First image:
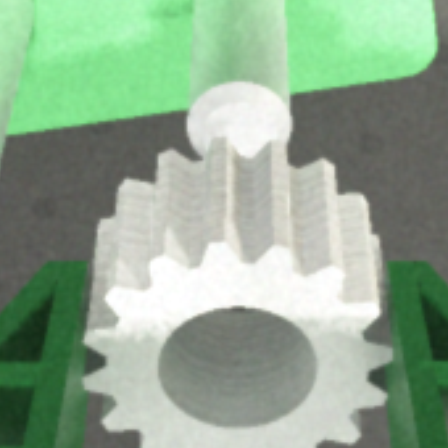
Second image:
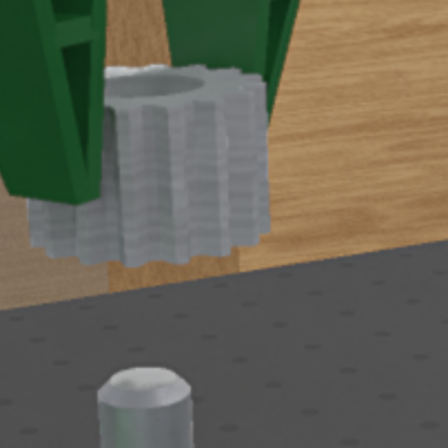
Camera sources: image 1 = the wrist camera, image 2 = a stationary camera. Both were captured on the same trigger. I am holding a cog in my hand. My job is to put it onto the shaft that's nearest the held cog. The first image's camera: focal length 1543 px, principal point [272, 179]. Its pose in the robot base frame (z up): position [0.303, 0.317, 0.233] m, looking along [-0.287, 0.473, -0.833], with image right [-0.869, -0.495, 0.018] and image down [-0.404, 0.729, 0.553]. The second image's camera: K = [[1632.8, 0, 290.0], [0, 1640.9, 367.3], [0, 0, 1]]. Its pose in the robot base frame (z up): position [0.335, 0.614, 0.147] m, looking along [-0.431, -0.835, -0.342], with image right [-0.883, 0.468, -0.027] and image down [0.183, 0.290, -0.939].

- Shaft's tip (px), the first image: [239, 134]
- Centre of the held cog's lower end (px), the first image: [237, 255]
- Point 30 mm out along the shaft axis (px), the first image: [239, 276]
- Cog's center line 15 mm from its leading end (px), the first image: [237, 337]
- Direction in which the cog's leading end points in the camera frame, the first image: [-0.02, -0.55, 0.83]
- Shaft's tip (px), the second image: [143, 378]
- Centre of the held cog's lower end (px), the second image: [150, 232]
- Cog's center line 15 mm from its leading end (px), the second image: [144, 124]
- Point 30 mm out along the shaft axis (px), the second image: [130, 173]
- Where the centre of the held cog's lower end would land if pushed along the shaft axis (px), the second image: [159, 382]
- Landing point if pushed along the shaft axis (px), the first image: [238, 154]

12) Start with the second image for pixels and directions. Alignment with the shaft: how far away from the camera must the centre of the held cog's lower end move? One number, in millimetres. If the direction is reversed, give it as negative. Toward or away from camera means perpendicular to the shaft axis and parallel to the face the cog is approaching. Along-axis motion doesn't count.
2

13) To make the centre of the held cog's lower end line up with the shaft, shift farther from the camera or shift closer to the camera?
Farther
